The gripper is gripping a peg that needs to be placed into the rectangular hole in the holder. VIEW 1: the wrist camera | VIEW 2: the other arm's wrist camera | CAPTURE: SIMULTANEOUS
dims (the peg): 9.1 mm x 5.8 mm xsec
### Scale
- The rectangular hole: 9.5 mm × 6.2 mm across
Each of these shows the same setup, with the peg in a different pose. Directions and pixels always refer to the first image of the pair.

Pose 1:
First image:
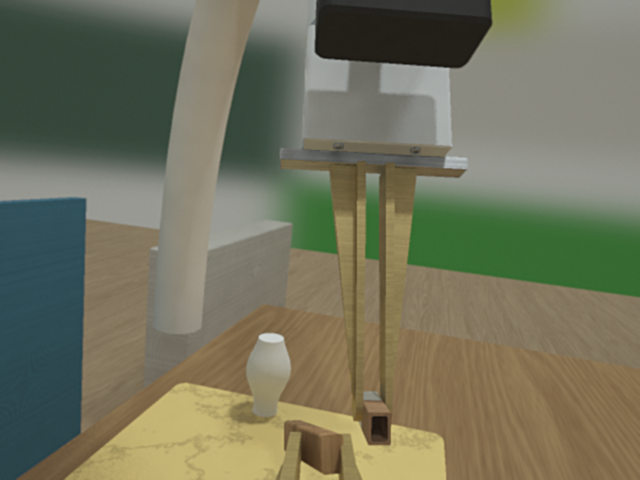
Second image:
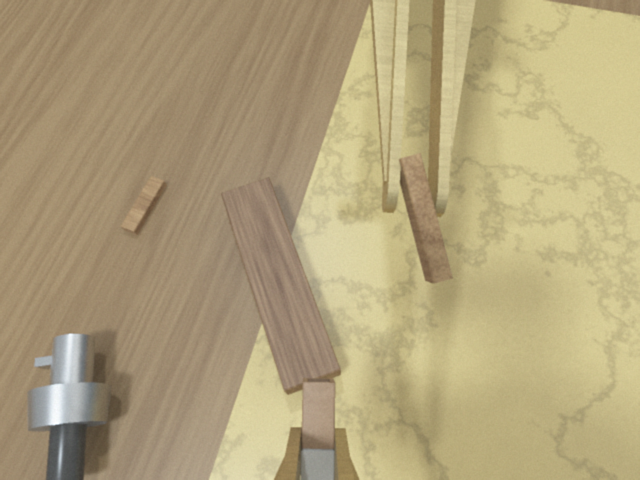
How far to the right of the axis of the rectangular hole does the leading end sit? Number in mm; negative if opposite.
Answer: -28.5
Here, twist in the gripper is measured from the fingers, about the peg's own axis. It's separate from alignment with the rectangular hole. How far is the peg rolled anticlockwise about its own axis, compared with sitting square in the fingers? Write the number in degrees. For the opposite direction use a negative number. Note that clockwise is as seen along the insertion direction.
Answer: 3
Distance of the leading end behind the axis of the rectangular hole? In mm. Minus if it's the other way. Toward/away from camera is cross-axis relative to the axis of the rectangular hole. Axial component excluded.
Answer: -16.5
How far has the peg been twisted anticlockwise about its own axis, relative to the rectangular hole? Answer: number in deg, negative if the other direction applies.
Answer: 0
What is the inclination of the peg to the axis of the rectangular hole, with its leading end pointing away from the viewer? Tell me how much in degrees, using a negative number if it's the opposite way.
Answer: 6
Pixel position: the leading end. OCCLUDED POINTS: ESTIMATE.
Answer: [293, 435]
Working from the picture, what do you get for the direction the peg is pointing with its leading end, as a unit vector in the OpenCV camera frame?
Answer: [-0.33, 0.24, 0.91]

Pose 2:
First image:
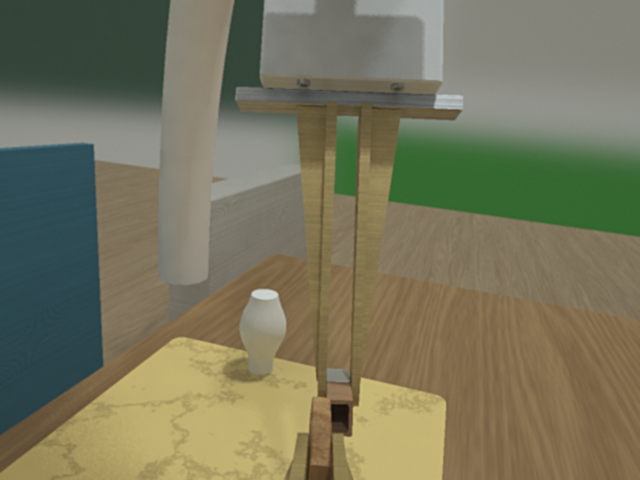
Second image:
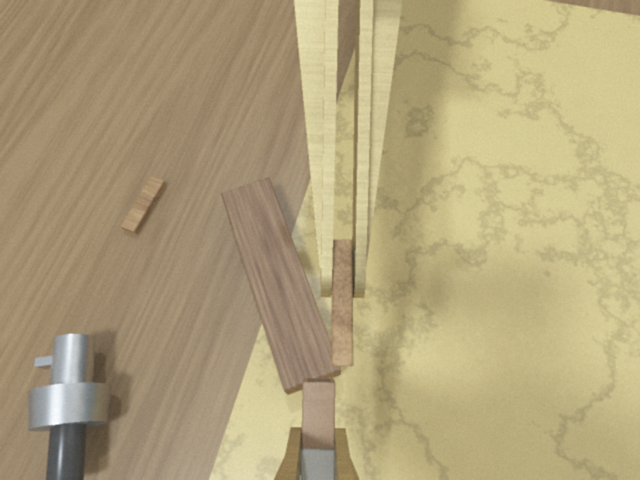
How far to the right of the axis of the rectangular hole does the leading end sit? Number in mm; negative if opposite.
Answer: -6.1
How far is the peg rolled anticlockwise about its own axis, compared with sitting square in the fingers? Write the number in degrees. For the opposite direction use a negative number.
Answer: -5
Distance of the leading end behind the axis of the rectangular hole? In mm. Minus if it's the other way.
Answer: -4.5
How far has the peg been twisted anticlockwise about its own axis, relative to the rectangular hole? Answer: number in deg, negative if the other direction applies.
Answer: -5
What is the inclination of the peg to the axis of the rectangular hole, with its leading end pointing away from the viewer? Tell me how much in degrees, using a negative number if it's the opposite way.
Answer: -5
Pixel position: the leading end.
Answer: [319, 410]
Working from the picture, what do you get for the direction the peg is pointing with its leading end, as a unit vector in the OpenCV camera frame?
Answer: [0.00, -0.16, 0.99]

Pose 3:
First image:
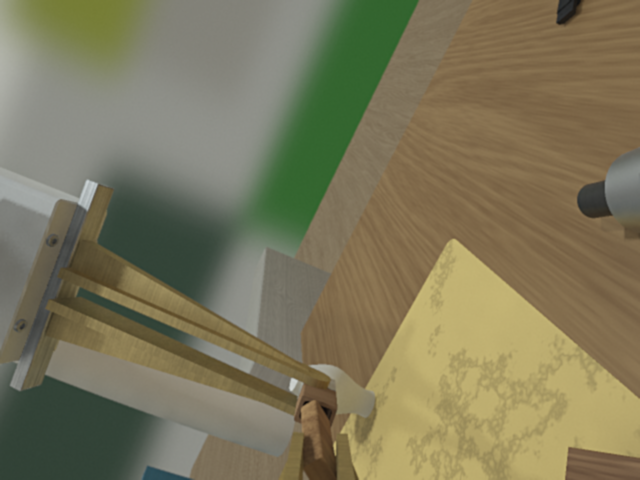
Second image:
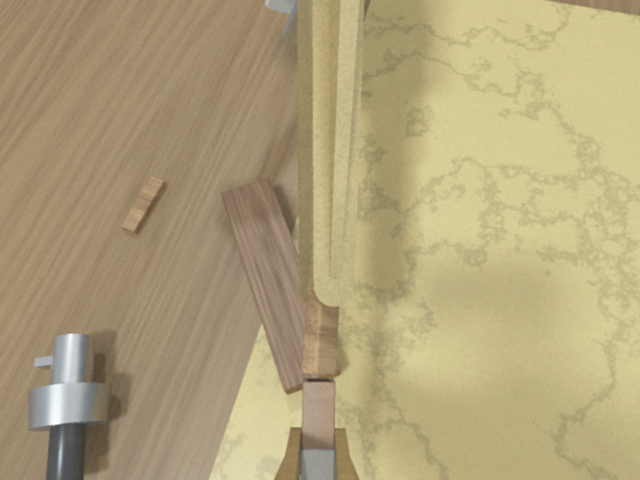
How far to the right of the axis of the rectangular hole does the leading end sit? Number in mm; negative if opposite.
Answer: -0.1
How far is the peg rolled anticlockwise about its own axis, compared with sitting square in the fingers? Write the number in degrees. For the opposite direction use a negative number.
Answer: 32
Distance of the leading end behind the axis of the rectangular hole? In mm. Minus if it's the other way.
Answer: -0.2
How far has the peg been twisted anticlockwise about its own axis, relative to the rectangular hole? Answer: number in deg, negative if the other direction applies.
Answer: -40
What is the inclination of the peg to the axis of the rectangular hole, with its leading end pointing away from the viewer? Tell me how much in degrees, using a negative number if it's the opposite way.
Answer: -5
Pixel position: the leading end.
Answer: [315, 415]
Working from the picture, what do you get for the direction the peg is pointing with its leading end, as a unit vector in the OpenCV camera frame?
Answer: [-0.06, -0.07, 1.00]
